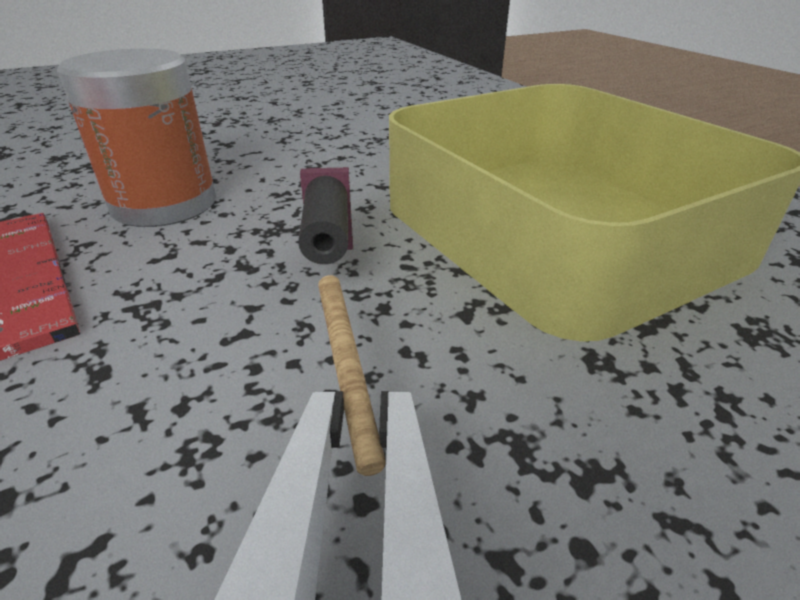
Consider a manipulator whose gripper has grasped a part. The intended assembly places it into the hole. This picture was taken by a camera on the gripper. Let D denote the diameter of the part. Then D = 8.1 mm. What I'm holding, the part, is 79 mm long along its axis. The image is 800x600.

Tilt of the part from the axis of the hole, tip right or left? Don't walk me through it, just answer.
Left
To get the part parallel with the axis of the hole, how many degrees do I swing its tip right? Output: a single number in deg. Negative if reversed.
10
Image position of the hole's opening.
[323, 243]
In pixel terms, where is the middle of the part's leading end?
[328, 282]
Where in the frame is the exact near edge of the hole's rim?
[323, 234]
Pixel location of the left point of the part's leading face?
[320, 283]
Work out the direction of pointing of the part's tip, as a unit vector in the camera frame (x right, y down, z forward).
[-0.24, -0.66, 0.71]
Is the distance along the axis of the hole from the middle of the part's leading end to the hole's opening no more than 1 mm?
No
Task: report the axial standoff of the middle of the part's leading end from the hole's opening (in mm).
29.8
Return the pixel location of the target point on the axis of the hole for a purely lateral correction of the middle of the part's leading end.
[320, 283]
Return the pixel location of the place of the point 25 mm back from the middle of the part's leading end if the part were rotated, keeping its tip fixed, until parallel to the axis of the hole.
[327, 323]
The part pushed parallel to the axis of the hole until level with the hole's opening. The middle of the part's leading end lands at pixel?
[330, 243]
